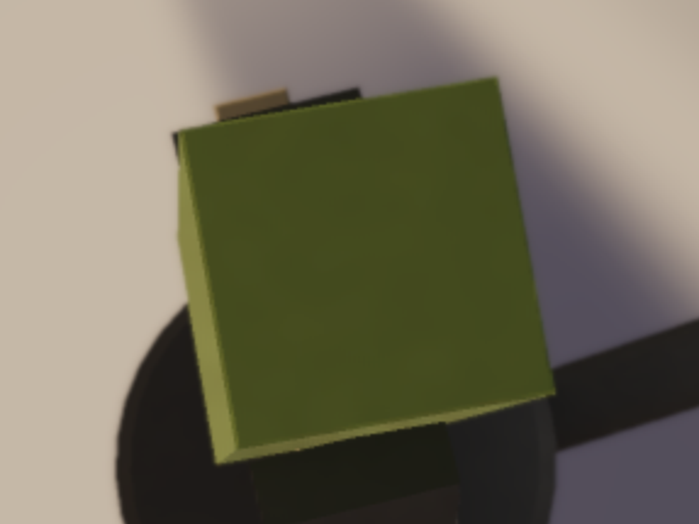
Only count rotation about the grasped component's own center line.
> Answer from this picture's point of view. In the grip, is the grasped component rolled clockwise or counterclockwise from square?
Clockwise
